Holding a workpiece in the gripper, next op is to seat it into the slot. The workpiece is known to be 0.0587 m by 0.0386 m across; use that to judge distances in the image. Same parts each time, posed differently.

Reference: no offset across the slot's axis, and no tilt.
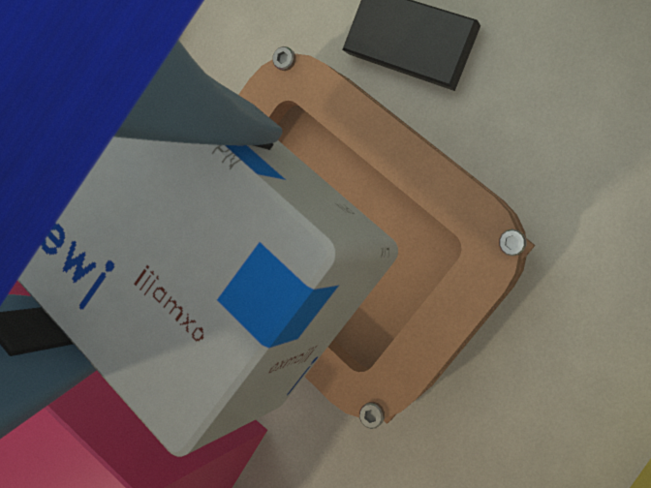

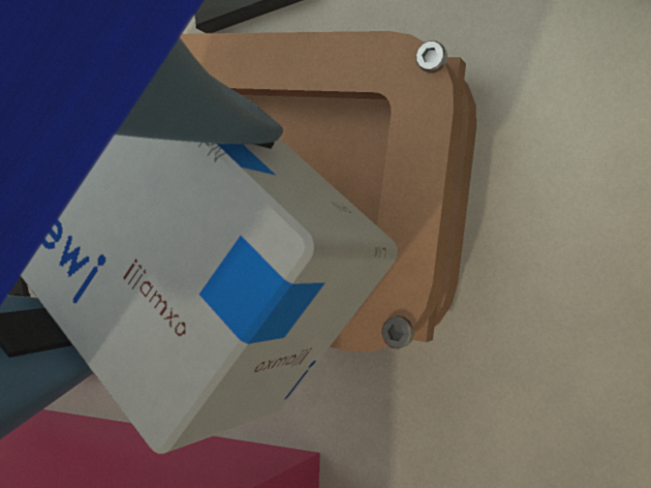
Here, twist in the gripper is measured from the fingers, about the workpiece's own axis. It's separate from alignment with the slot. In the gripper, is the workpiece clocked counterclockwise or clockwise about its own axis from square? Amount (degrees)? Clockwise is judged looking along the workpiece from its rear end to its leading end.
0°
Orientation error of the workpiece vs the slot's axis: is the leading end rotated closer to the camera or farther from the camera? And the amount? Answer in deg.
Closer, 1°
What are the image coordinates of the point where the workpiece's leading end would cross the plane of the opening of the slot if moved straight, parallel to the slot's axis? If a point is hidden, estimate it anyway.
(279, 234)
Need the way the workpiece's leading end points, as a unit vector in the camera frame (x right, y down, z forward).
[0.41, 0.09, 0.91]

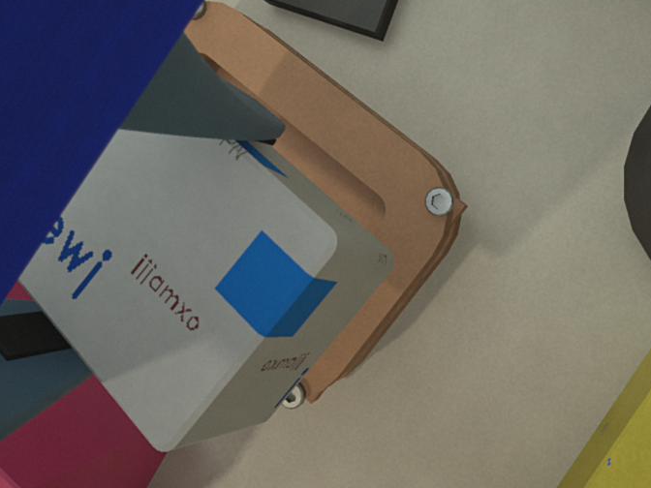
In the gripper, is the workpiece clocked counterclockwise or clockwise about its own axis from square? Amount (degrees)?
0°
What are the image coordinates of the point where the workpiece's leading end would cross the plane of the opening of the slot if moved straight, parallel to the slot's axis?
(280, 237)
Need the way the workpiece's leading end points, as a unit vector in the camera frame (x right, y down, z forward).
[0.29, 0.18, 0.94]

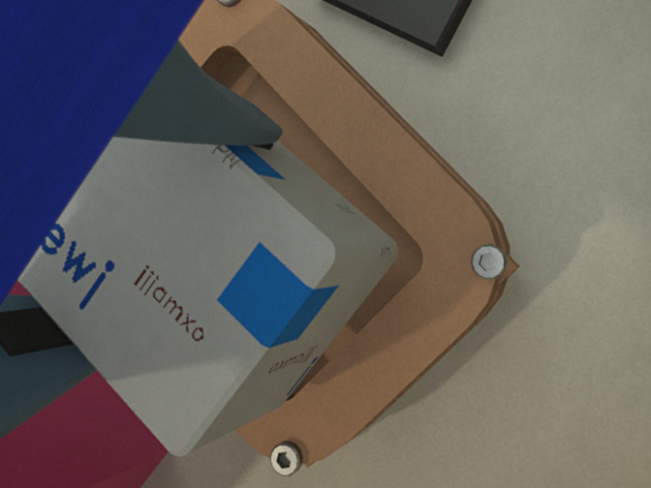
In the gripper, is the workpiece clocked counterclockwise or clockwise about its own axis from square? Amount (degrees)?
0°
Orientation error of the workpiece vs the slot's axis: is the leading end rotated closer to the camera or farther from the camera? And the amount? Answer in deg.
0°
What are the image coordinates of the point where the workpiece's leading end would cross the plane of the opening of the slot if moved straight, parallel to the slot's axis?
(244, 229)
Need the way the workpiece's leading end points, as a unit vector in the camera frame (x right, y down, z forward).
[0.32, 0.05, 0.95]

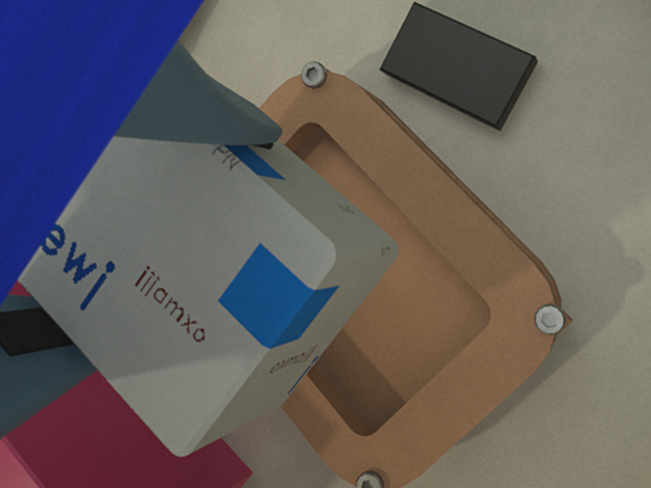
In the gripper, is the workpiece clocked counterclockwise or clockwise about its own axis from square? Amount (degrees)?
0°
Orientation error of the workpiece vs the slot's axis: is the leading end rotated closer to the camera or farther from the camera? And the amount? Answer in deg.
0°
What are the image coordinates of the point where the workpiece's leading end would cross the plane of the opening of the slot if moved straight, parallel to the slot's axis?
(297, 230)
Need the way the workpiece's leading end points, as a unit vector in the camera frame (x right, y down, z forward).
[0.32, 0.04, 0.95]

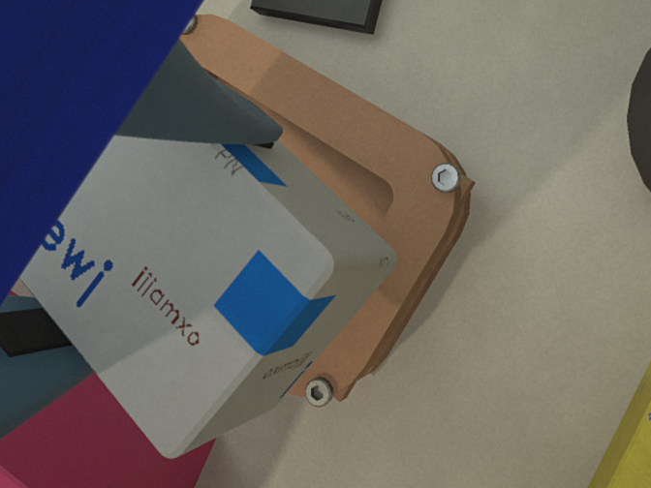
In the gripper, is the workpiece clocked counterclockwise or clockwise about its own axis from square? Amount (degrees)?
Clockwise, 3°
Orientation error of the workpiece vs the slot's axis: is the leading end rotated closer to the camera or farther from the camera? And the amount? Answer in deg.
0°
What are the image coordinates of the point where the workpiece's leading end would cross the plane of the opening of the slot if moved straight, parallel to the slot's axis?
(286, 230)
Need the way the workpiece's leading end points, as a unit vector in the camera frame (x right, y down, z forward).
[0.32, 0.05, 0.95]

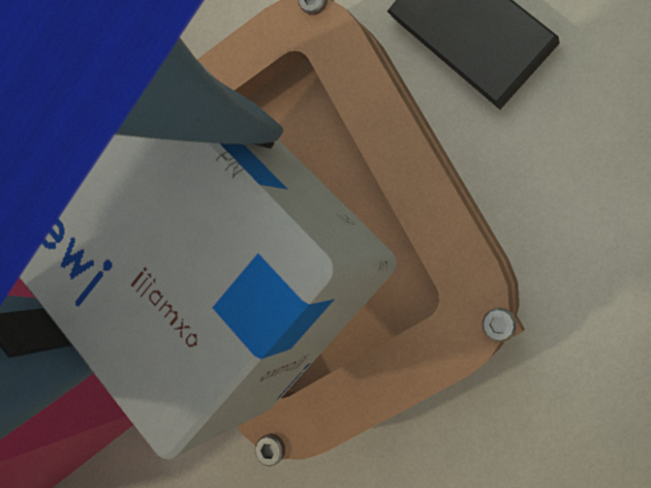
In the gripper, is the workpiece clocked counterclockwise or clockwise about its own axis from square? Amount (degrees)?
Clockwise, 4°
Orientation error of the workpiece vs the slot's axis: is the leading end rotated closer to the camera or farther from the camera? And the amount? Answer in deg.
Closer, 1°
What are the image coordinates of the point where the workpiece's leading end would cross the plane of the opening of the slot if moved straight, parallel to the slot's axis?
(262, 230)
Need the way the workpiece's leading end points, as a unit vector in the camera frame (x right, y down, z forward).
[0.32, 0.05, 0.95]

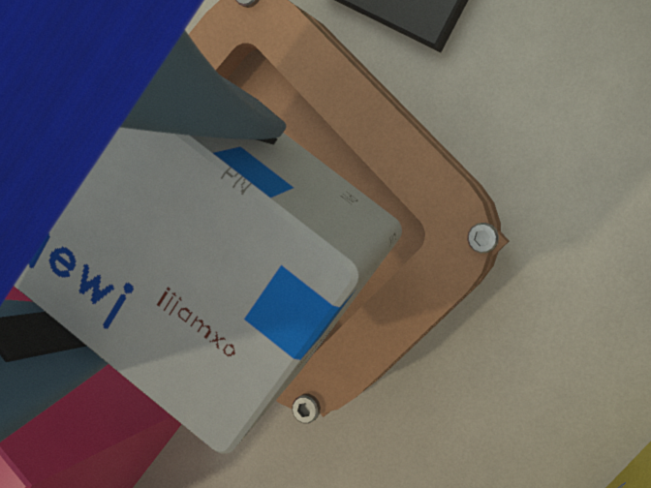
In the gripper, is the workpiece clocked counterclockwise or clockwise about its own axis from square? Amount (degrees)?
Counterclockwise, 1°
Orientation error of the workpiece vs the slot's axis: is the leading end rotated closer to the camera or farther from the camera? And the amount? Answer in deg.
Farther, 4°
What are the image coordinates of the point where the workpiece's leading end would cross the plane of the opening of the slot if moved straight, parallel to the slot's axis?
(278, 209)
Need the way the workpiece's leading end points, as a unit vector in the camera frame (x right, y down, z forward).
[0.24, -0.19, 0.95]
